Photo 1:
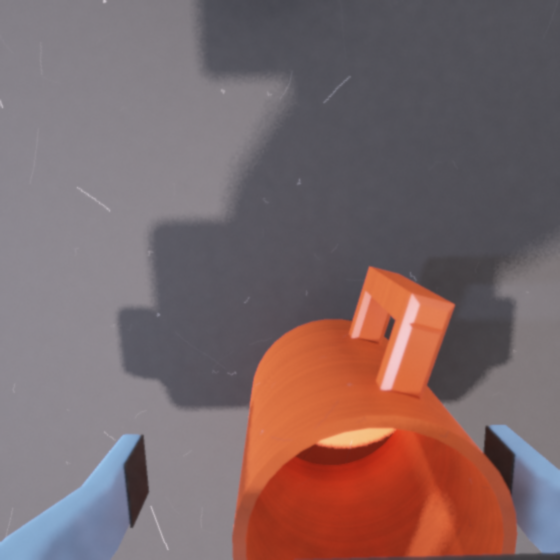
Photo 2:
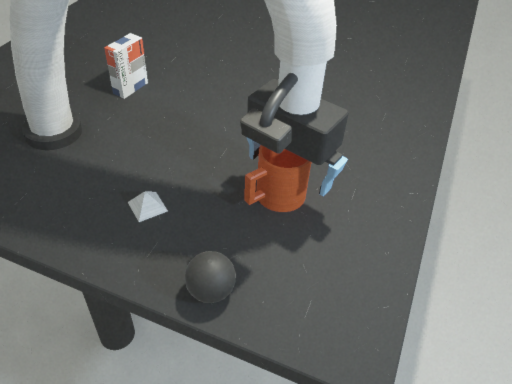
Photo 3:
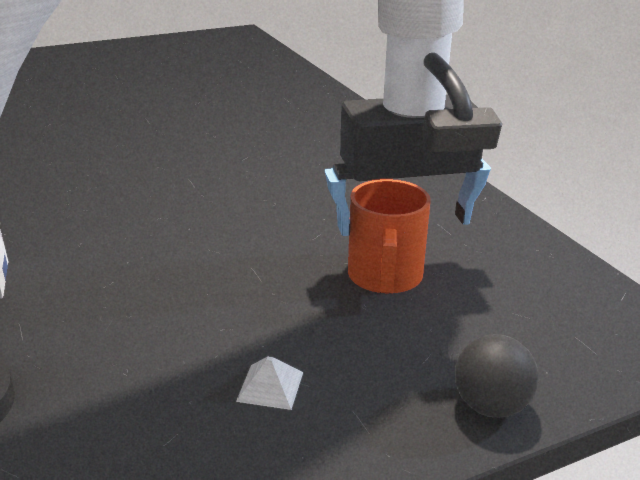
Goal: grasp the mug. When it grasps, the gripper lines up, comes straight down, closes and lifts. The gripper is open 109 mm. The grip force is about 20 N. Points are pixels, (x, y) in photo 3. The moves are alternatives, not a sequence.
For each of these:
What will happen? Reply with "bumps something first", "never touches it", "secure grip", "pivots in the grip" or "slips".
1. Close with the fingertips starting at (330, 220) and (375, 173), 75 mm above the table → slips
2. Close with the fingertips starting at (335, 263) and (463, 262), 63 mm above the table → never touches it
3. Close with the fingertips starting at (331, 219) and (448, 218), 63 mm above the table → secure grip
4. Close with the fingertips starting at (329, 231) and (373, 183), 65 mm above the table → slips
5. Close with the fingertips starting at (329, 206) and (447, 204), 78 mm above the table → secure grip
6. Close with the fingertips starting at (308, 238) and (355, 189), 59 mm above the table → never touches it
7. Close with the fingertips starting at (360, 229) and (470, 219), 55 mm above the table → bumps something first
